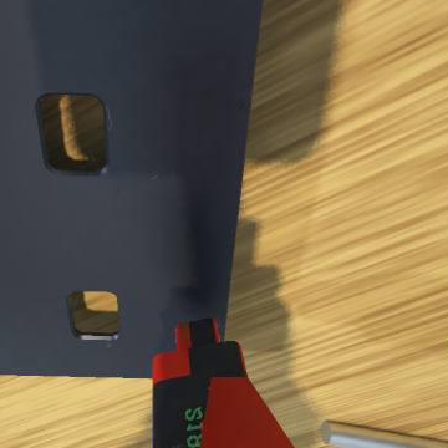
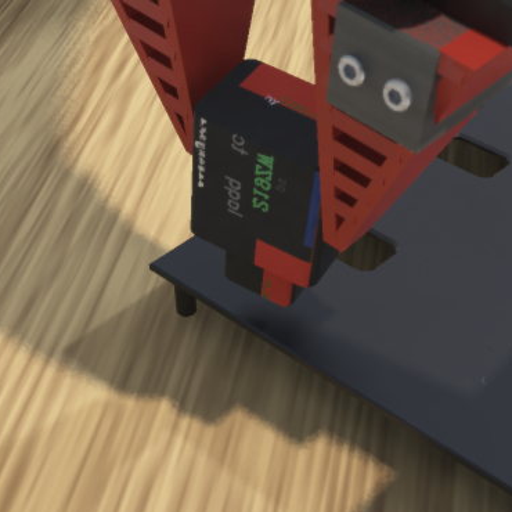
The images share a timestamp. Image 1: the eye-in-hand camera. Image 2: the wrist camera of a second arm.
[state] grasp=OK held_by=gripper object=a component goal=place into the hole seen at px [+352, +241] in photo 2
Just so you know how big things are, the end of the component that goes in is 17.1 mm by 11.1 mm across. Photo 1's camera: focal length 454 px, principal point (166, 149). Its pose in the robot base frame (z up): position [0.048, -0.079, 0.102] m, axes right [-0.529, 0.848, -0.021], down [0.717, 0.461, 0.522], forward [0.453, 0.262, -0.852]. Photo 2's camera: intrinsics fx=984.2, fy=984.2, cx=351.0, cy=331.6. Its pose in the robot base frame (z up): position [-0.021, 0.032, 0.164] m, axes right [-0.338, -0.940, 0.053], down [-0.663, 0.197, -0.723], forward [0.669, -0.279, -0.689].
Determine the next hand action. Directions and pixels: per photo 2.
Swing the component's back end 5.3° left and 7.6° away from the camera, pivoting on its tip. Roll it 12.8° clockwise, as seen from its back end. Move the component 19.3 mm right and 23.4 mm away from the camera. Then guide it straight in.
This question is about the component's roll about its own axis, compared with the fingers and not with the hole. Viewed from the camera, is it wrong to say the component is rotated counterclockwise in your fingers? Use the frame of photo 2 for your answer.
No
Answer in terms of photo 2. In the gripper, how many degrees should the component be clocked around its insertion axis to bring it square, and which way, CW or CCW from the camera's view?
12.4° CW
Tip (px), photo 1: (200, 342)
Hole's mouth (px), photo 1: (94, 316)
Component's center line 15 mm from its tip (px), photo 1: (206, 390)
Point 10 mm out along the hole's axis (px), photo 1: (88, 347)
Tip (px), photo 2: (267, 277)
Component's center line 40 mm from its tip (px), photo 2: (284, 137)
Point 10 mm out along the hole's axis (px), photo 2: (354, 208)
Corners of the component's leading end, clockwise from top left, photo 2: (247, 248), (311, 278), (288, 309), (222, 277)
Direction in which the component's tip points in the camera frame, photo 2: [-0.15, 0.62, 0.77]
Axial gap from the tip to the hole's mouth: 7.6 mm
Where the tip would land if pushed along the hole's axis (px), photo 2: (267, 303)
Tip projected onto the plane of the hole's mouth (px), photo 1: (199, 319)
